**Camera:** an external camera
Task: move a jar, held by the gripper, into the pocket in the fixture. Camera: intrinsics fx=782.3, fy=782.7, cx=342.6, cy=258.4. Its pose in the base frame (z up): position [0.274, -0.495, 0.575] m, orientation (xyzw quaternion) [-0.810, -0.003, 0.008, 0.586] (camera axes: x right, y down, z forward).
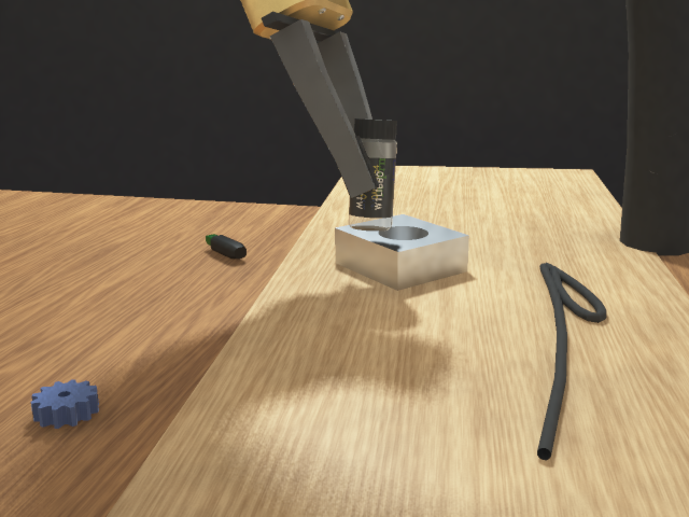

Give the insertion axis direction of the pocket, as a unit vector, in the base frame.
[0.00, 0.00, -1.00]

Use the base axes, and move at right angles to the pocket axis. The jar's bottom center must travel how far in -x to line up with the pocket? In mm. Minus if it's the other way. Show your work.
Move right ≈ 23.0 mm, along [1.00, -0.04, 0.00]
Move away from the camera ≈ 28.4 mm, along [0.04, 1.00, 0.00]
x: 23.0 × 1.0 + 28.4 × 0.04 = 24.1 mm
Final answer: -24.1

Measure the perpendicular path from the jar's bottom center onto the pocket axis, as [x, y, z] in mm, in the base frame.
[24.2, 27.4, 0.0]

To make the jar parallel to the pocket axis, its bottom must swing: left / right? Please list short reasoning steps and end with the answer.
Bottom at (369, 228)
50 mm back along its center line: (374, 153)
If it were straight, that would be at (370, 154)
The difference has a component of 3.8 px right
At about 1.53 px/mm, that's 3.8 / 1.53 = 2.5 mm
Its upper end leans asin(2.5 / 50) = 3° that way, so its bottom points left
Final answer: Right

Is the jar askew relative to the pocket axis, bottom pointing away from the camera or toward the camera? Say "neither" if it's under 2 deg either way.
Toward

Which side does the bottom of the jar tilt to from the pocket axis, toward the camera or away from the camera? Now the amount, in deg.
8 deg toward

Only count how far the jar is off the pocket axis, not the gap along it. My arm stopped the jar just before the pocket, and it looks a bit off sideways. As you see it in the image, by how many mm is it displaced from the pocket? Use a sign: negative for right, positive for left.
+23.0 mm

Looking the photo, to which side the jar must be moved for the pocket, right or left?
Right

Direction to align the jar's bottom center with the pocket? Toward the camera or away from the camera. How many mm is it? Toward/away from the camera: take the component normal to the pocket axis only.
Can't tell exactly from this view: probably between 25.0 mm away and 37.0 mm away. I'd look again from closer, or from another side.
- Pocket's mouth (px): (403, 232)
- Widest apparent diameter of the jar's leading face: 38 px
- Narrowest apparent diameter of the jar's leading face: 5 px
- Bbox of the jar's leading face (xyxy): [351, 225, 388, 231]
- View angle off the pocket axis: 74 deg
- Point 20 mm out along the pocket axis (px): (403, 205)
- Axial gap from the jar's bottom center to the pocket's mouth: 11.5 mm
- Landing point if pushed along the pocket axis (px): (369, 244)
